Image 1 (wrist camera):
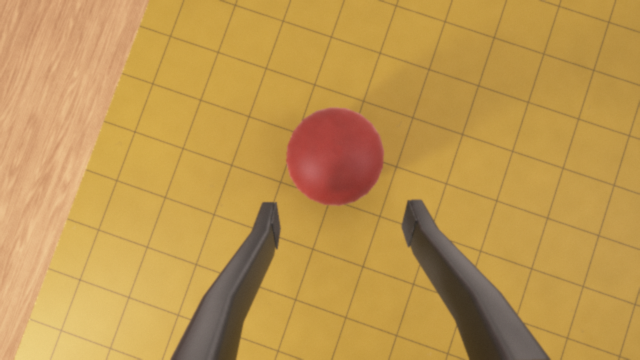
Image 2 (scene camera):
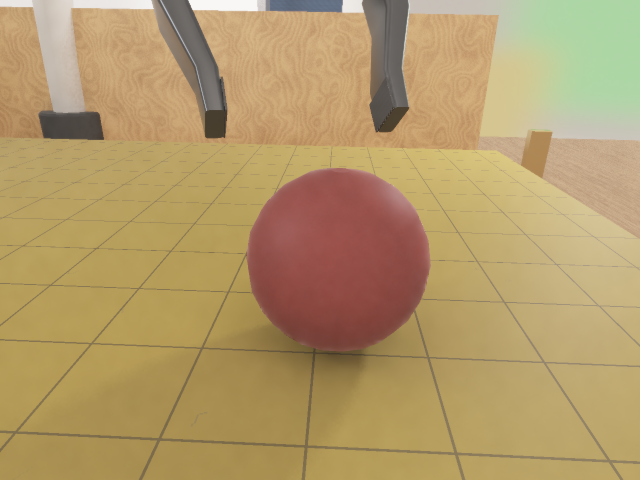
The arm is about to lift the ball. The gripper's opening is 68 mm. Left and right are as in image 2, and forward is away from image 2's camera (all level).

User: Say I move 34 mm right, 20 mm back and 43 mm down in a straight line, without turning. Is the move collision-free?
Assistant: No
